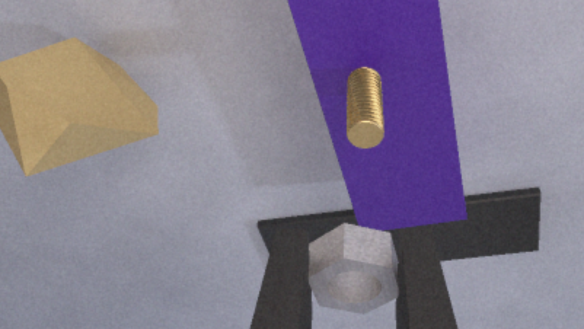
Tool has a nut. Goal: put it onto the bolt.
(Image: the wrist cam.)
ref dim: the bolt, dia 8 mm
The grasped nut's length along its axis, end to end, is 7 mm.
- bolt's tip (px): [365, 135]
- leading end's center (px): [354, 251]
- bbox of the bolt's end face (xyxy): [347, 121, 383, 148]
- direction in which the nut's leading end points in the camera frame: [0.00, -0.68, 0.74]
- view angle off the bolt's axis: 42 deg
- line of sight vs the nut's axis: 52 deg
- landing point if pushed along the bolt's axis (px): [354, 110]

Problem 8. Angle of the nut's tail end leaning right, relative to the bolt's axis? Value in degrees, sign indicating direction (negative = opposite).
0

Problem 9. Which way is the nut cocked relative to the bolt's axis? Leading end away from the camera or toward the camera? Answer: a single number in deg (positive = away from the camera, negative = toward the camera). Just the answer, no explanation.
0

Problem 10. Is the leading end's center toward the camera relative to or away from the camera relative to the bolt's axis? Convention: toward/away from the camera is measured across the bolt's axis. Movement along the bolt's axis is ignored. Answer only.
toward

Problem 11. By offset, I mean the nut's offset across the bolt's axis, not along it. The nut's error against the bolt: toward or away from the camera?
Toward

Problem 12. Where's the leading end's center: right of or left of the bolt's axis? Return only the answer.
left

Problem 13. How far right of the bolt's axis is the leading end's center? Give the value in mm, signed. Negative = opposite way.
-2
